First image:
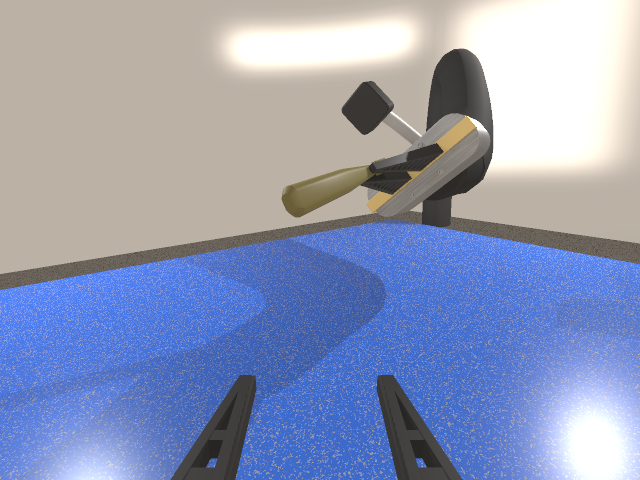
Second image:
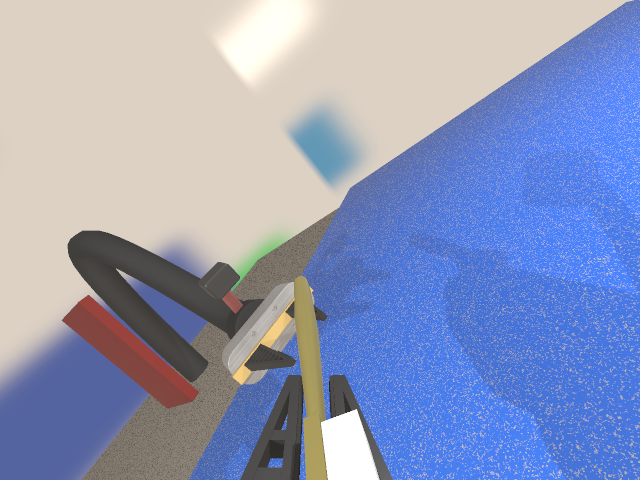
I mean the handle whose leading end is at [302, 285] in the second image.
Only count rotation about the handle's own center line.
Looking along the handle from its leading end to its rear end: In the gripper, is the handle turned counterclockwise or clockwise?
Clockwise
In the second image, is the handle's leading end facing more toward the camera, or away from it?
Away
